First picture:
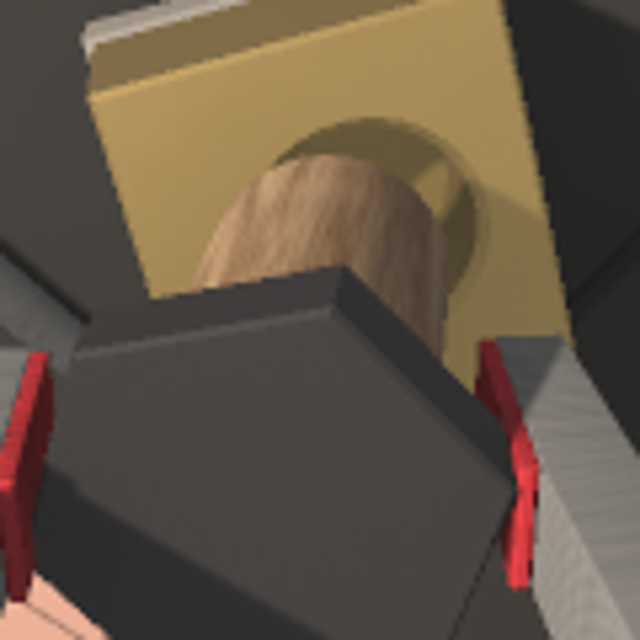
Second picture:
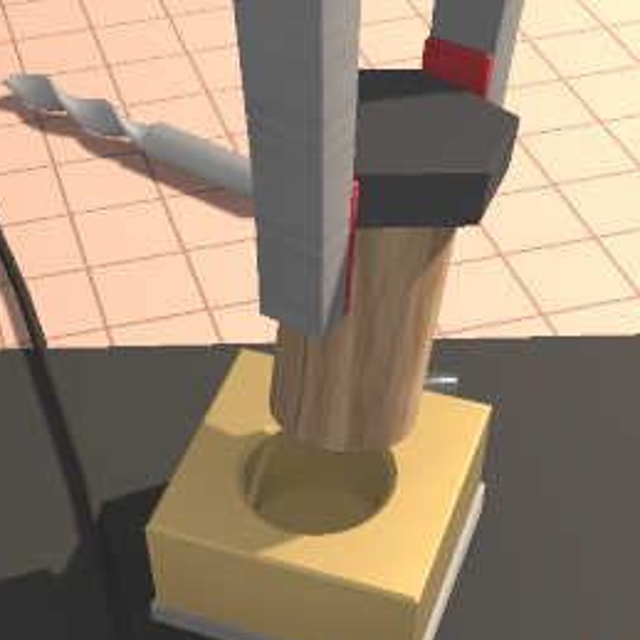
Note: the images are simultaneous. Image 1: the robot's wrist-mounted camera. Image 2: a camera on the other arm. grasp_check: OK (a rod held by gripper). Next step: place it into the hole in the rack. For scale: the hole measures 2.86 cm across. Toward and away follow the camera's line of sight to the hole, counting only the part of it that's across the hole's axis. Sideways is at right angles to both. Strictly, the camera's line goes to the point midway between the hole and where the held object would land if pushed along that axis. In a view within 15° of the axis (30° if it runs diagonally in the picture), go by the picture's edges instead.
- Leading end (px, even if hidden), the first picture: [332, 262]
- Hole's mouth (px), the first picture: [368, 237]
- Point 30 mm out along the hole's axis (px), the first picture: [409, 340]
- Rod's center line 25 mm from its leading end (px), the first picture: [307, 356]
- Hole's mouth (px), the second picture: [315, 472]
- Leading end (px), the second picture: [340, 416]
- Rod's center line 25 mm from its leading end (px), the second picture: [360, 300]
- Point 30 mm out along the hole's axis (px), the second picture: [315, 360]
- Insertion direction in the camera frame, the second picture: [0.08, 0.58, 0.81]
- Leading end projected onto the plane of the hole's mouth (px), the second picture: [339, 456]
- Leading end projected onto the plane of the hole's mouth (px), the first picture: [321, 227]
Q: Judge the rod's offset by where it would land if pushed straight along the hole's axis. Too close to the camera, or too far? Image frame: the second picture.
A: Too far.
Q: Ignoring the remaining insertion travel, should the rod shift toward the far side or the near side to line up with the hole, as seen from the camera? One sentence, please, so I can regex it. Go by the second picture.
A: It should shift toward the near side.
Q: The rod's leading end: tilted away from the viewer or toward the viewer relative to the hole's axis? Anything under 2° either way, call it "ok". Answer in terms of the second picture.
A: Toward
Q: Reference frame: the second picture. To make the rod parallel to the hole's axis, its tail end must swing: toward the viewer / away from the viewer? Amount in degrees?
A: 11.2° toward
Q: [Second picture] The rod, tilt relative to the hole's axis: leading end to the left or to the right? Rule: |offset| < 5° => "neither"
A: Left
